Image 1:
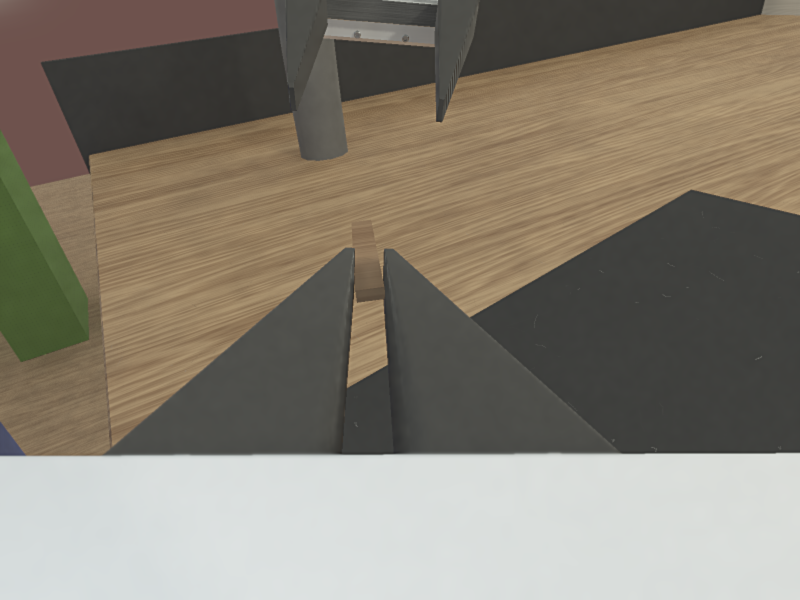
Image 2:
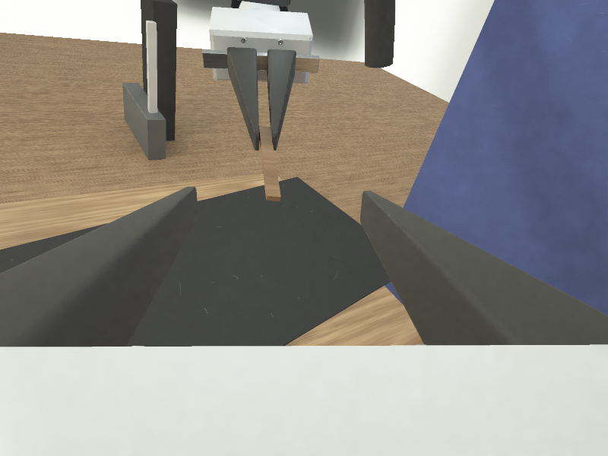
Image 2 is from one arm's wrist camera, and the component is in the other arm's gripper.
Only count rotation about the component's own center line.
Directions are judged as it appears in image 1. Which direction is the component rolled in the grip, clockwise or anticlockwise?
Anticlockwise
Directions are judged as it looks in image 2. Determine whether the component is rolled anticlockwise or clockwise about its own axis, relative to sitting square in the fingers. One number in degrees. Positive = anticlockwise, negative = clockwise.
-9
